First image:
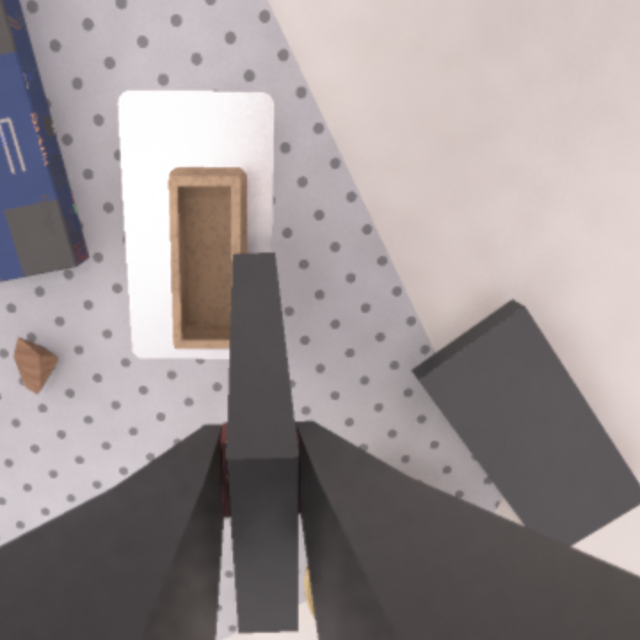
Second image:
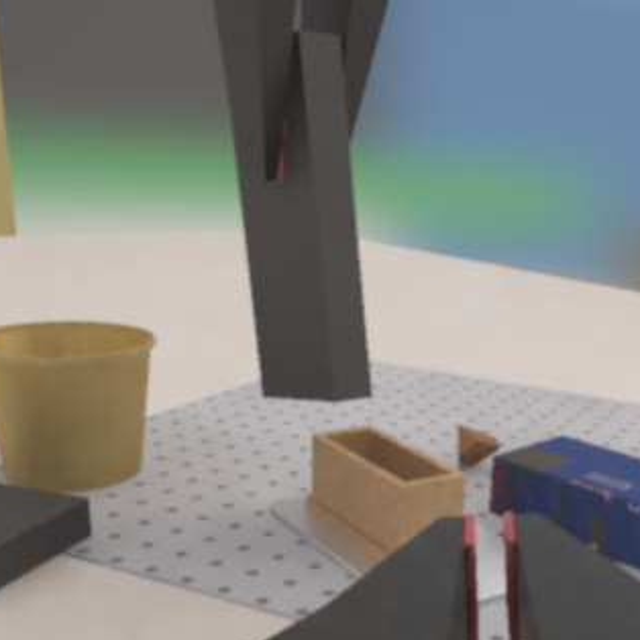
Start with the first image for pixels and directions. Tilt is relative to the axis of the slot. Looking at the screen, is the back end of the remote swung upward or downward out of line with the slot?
downward
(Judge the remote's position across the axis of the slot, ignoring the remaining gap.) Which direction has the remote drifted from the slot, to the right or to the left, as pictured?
It has drifted to the right.
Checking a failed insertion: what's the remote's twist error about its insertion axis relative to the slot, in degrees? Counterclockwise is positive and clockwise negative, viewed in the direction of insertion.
3°
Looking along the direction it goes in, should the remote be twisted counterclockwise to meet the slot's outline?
No.
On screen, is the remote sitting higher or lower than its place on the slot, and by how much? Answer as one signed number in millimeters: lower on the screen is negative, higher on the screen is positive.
-14.2 mm
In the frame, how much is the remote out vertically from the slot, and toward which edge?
14.2 mm, toward the bottom edge
